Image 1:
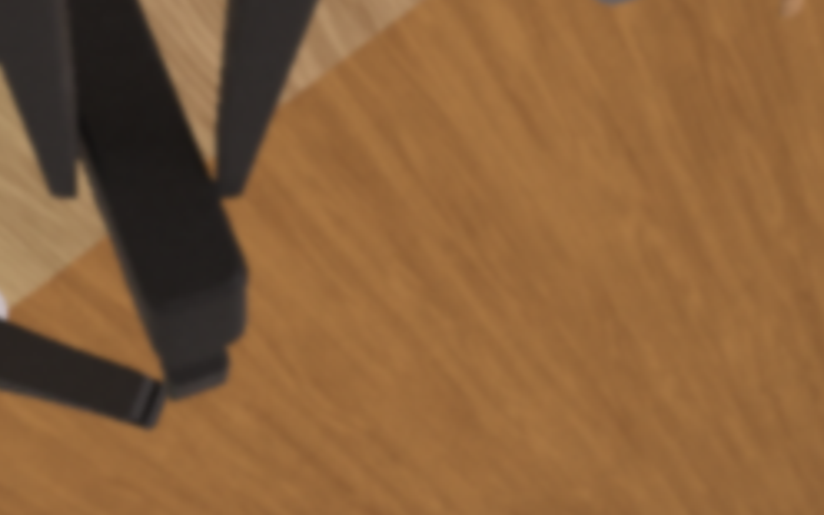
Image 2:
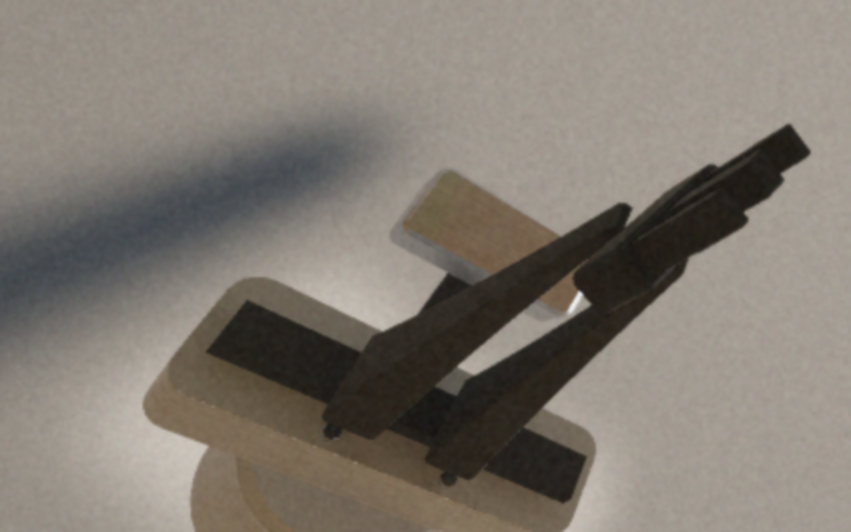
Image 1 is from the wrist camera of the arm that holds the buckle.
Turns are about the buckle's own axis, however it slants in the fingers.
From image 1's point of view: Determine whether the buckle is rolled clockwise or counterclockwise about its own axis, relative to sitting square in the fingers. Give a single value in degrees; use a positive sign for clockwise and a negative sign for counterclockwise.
-20
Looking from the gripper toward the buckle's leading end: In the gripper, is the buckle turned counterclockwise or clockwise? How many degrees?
20° counterclockwise
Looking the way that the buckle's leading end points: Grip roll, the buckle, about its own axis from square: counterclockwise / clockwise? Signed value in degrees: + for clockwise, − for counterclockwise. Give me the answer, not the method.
-20
